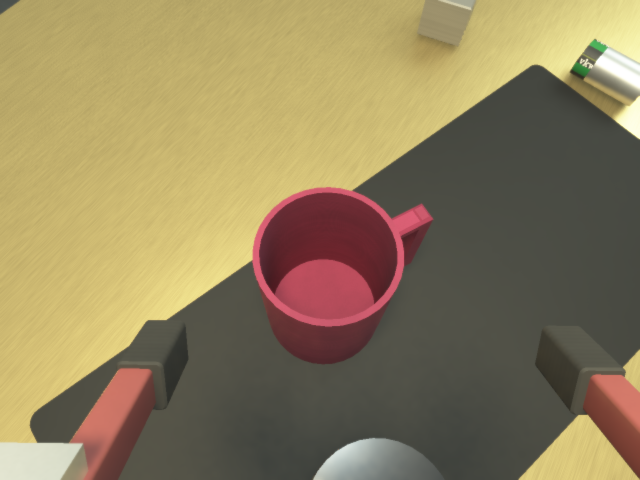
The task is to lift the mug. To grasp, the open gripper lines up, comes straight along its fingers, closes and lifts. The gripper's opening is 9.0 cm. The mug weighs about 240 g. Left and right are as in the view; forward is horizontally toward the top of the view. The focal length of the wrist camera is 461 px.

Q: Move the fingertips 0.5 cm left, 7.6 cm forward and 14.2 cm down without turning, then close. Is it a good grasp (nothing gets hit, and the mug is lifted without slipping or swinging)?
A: Yes

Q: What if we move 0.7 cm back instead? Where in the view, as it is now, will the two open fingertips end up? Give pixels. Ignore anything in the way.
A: (184, 368) and (542, 373)

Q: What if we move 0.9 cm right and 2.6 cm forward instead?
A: (231, 248) and (550, 253)
